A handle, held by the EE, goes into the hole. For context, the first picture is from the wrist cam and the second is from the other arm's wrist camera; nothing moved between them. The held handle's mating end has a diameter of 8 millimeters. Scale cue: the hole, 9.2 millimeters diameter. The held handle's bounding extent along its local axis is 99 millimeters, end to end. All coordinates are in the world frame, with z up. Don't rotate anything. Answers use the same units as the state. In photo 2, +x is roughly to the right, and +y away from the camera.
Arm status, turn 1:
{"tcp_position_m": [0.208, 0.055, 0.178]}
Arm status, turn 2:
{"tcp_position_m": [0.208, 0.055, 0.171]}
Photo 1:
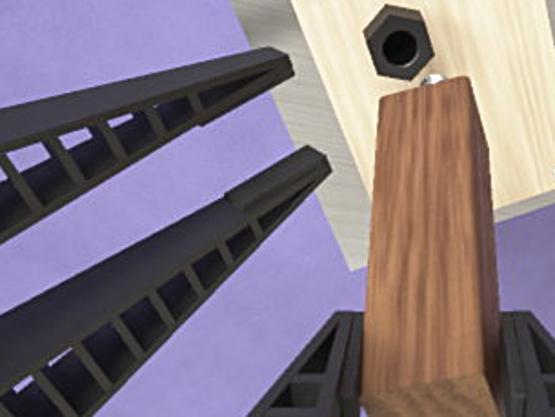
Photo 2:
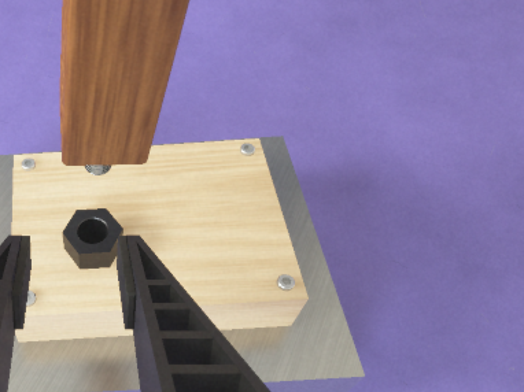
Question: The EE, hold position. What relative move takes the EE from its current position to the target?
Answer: [0.000, 0.000, 0.000]
